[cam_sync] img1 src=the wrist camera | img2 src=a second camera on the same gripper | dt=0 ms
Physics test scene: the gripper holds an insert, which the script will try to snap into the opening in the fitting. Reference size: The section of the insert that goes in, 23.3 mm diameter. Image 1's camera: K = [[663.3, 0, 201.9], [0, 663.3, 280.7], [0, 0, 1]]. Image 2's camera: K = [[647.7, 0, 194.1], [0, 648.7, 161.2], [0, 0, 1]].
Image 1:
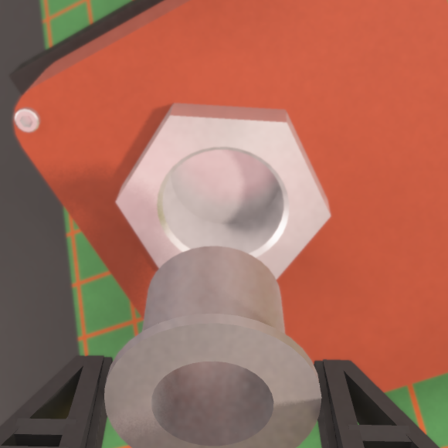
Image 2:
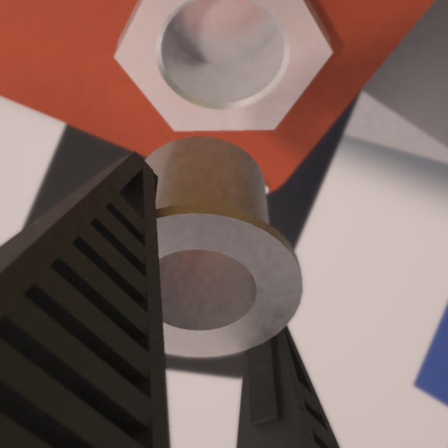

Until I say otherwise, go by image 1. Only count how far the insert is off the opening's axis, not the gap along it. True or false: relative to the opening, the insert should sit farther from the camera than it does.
True
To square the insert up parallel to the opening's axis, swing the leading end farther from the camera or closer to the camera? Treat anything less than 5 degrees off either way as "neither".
neither
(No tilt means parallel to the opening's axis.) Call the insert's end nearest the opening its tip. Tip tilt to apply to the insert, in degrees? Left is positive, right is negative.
-3°
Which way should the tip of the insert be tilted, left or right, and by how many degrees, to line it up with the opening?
Right, 3 degrees
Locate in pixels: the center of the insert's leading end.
[213, 301]
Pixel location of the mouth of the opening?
[222, 209]
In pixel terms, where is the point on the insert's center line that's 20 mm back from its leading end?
[212, 384]
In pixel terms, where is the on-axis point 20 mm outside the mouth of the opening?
[218, 254]
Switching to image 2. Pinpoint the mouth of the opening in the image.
[222, 54]
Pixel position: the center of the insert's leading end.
[200, 189]
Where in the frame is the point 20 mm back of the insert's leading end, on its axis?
[198, 270]
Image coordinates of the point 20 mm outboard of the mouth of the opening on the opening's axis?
[222, 105]
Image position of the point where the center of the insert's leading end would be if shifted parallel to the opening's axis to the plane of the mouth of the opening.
[205, 63]
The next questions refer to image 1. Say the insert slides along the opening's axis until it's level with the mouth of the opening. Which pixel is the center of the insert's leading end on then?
[223, 191]
